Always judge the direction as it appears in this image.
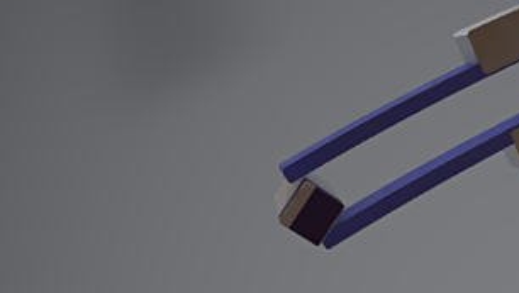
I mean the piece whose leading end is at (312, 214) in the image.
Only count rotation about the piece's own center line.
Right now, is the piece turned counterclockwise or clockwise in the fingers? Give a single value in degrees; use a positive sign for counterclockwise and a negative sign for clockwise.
+27
